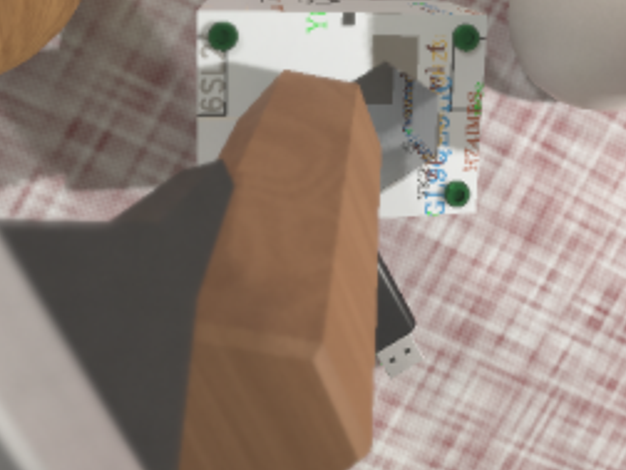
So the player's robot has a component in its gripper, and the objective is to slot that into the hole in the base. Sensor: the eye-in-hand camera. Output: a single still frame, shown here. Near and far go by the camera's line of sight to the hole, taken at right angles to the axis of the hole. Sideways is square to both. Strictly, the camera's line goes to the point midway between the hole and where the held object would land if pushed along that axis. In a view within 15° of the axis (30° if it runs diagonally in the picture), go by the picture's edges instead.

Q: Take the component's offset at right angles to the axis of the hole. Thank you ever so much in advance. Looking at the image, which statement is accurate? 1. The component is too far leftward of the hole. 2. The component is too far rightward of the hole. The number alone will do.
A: 1
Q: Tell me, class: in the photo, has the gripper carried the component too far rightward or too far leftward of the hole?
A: It has carried it too far leftward.
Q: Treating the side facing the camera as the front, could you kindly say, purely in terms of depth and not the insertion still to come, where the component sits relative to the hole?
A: In front of it
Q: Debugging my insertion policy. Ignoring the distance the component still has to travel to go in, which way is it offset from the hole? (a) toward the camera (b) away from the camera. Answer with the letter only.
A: a
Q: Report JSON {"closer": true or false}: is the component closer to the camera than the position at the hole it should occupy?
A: {"closer": true}
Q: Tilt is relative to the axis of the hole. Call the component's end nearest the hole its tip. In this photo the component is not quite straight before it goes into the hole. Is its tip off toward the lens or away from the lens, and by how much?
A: Toward the lens, 4°
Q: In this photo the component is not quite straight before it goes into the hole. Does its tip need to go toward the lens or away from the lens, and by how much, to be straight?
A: Away from the lens, 4°
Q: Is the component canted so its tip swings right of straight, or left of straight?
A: Right
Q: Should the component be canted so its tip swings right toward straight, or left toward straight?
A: Left
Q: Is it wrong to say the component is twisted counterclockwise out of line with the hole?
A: No
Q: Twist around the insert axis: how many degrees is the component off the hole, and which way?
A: 21°, counterclockwise
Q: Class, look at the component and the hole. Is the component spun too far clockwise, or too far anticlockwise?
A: anticlockwise
